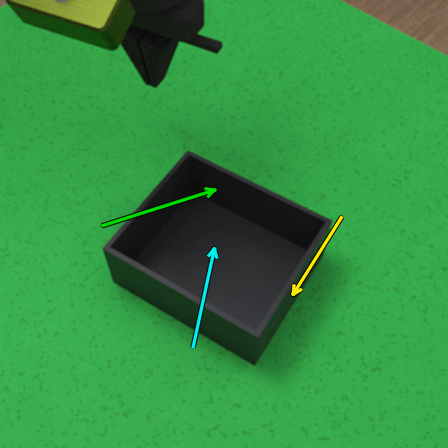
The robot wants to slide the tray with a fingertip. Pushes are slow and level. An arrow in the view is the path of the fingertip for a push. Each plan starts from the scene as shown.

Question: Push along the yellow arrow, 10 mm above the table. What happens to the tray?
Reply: It slides, and turns clockwise by about 30° (seen from above).

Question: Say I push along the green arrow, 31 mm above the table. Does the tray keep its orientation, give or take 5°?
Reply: No
